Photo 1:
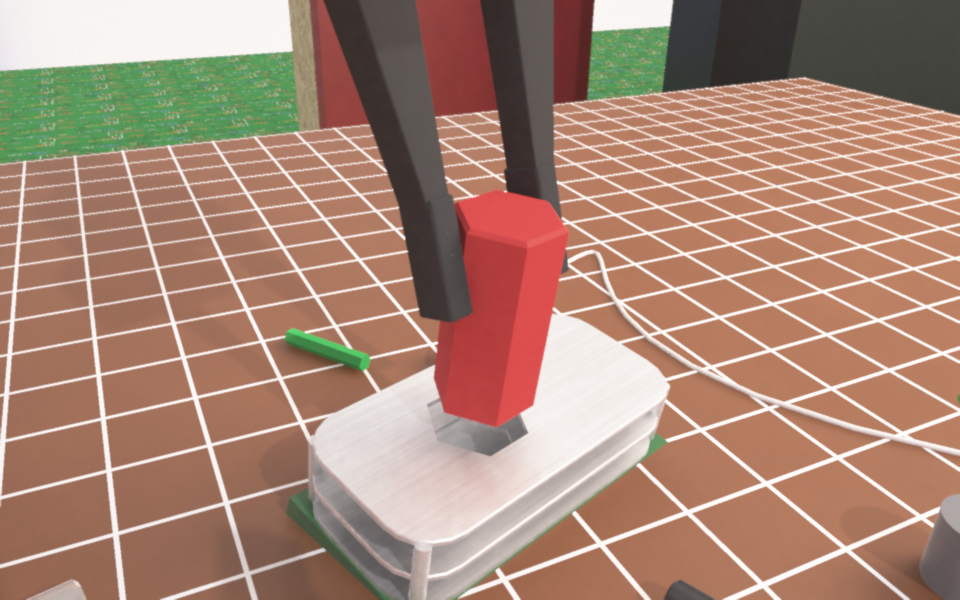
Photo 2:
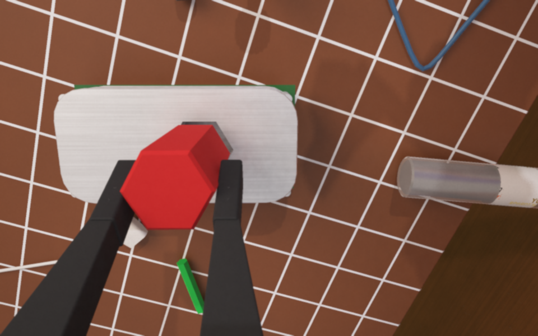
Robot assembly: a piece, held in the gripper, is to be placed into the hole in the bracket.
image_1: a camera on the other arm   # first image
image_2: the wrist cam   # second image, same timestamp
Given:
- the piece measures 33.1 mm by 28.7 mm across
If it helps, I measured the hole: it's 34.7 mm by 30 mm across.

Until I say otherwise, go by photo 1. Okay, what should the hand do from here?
It's lined up and straight, so guide it straight in.

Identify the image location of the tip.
[482, 394]

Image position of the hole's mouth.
[477, 418]

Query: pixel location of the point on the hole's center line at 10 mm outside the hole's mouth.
[480, 395]

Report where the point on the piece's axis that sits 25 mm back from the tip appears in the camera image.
[492, 330]

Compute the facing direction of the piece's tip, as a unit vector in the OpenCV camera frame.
[-0.11, 0.83, 0.54]

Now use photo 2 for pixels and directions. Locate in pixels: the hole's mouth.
[200, 150]

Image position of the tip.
[197, 153]

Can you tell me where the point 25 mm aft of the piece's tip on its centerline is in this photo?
[188, 164]

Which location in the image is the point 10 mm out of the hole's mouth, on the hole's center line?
[197, 154]

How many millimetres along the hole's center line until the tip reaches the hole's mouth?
10.7 mm

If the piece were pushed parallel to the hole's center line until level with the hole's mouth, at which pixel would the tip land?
[200, 148]

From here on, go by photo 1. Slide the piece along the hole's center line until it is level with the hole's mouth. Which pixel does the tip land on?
[478, 419]
